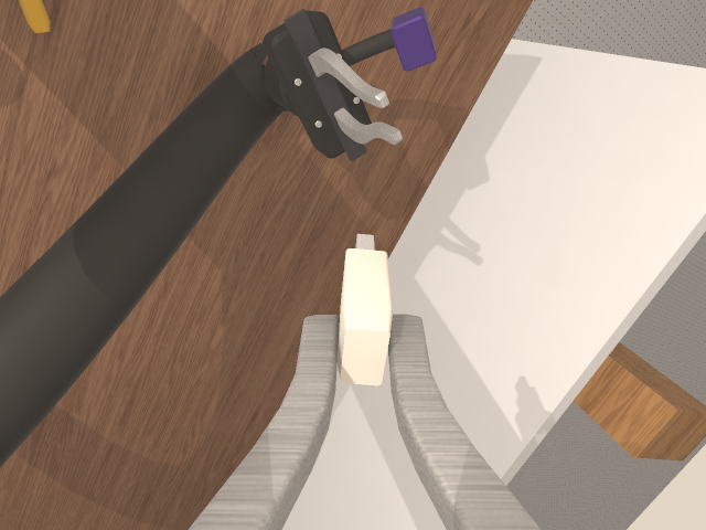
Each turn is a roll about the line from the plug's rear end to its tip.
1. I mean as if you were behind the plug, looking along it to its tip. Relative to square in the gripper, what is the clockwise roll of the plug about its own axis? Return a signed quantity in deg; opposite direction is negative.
6
